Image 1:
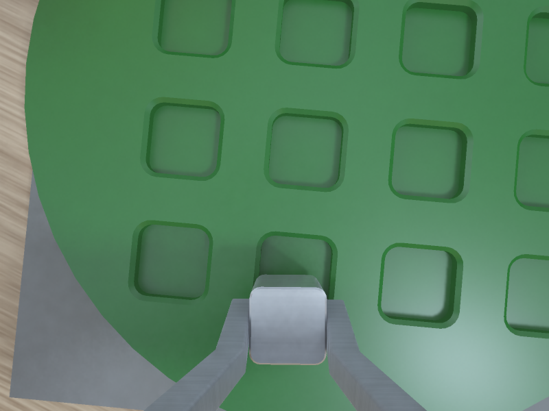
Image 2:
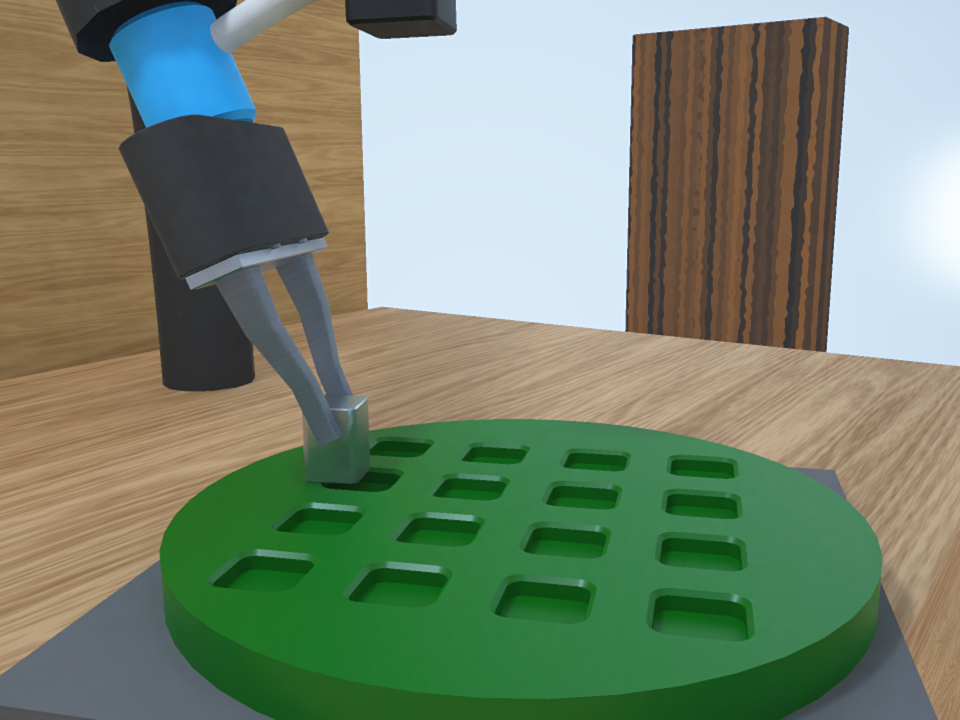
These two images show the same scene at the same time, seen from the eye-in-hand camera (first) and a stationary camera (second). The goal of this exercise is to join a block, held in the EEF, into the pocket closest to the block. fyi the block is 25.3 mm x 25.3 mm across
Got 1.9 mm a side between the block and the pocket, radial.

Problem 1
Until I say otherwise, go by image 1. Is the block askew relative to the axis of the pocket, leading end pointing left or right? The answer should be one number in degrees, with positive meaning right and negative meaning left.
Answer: 0
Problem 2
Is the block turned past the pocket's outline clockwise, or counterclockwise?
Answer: counterclockwise
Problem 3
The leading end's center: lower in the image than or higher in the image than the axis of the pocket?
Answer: Lower
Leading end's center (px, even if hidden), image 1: (286, 306)
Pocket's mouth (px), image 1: (294, 274)
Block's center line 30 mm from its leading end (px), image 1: (287, 322)
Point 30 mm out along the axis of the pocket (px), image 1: (297, 284)
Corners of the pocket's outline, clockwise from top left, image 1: (262, 234), (334, 241), (328, 313), (255, 306)
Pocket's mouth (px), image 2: (363, 478)
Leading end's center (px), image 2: (338, 474)
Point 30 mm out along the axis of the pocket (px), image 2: (361, 414)
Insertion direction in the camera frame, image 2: [0.01, 0.98, 0.21]
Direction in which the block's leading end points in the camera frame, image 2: [0.01, 0.98, 0.21]
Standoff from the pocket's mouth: 0.1 mm
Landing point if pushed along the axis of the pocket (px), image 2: (338, 475)
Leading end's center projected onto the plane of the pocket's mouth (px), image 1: (286, 306)
